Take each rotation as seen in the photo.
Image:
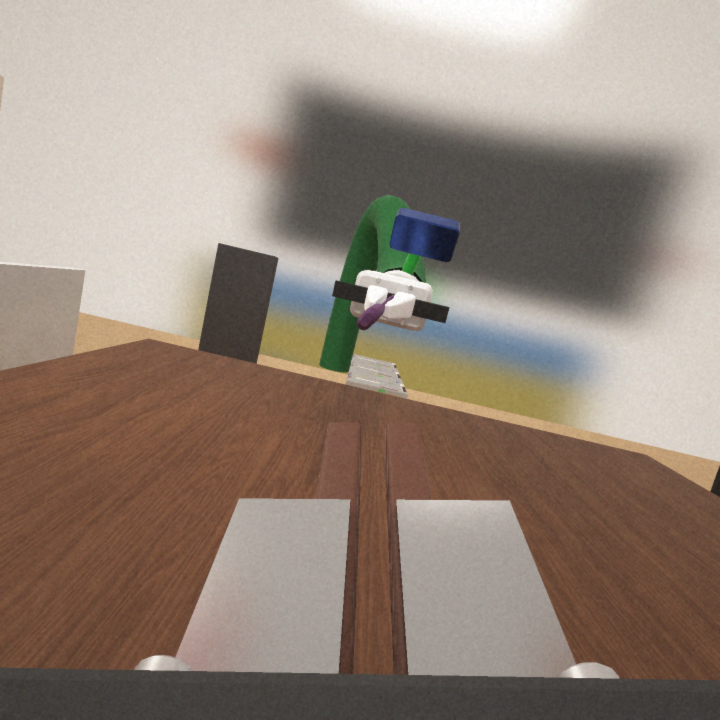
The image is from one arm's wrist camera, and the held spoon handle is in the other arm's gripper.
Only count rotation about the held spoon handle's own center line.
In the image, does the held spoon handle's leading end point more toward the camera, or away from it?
toward

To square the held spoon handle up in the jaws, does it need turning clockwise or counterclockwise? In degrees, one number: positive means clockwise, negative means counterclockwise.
-27

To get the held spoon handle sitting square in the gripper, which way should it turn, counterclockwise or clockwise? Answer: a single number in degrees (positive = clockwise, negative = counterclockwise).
-27
